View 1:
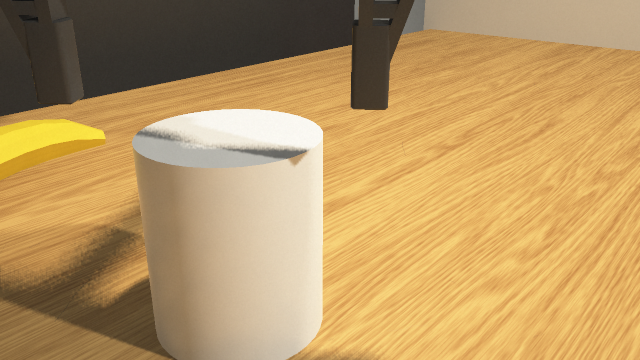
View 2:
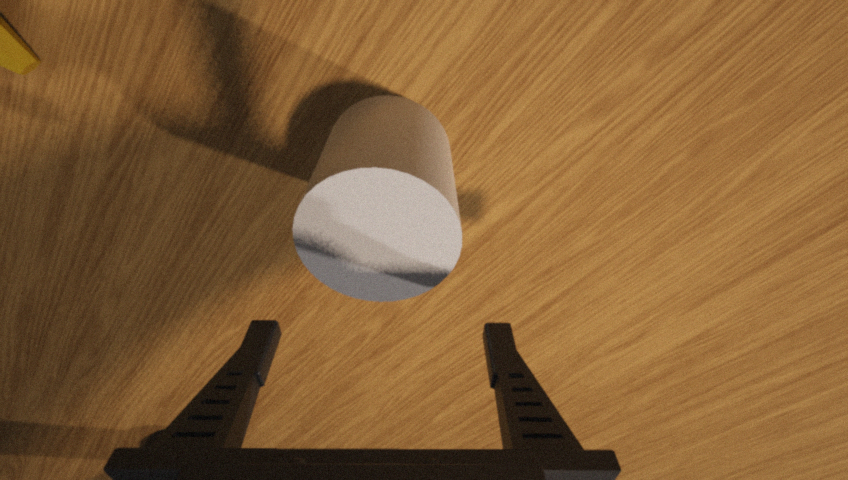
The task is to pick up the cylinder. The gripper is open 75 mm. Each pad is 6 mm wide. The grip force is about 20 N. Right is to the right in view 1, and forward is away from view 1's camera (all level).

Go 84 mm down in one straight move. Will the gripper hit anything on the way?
Yes
